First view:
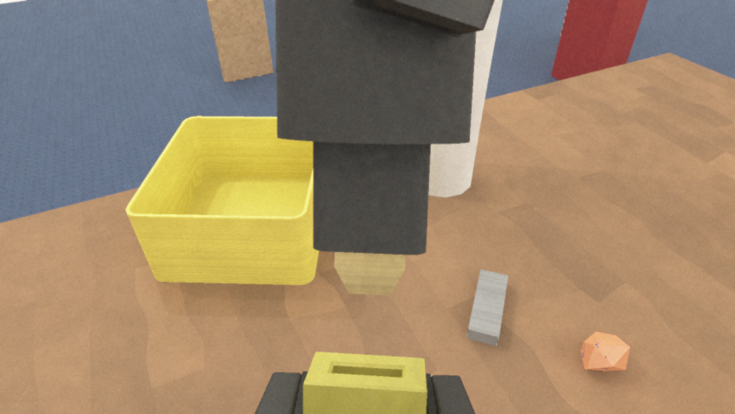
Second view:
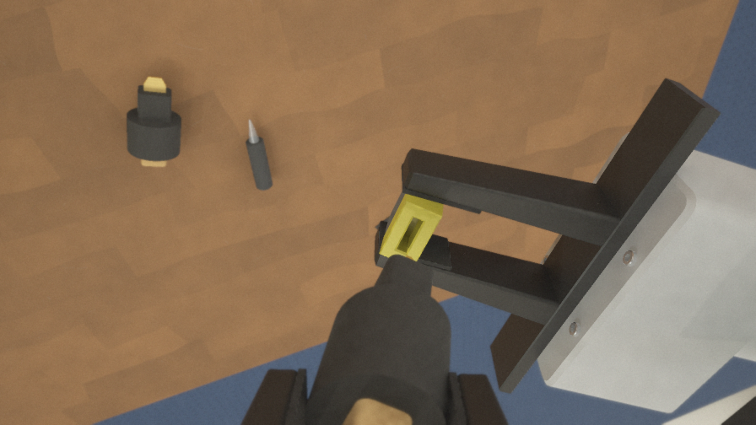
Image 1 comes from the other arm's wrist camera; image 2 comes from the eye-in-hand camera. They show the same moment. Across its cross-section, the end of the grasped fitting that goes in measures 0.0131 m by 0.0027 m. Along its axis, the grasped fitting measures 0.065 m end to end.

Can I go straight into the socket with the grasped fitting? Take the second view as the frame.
Yes. It's lined up and straight, so push it straight in.
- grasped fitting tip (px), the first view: (369, 292)
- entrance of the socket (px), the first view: (367, 369)
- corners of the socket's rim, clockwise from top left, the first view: (333, 362), (402, 366), (402, 375), (330, 371)
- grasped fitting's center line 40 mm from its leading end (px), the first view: (374, 74)
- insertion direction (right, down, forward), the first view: [-0.03, 0.98, 0.18]
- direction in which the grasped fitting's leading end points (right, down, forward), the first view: [-0.02, 0.98, 0.19]
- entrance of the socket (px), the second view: (409, 236)
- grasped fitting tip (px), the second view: (403, 265)
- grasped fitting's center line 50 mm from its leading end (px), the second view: (376, 408)
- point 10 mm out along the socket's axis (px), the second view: (406, 254)
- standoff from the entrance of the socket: 15.6 mm
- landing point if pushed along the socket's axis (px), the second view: (409, 236)
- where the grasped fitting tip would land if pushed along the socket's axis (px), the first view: (367, 369)
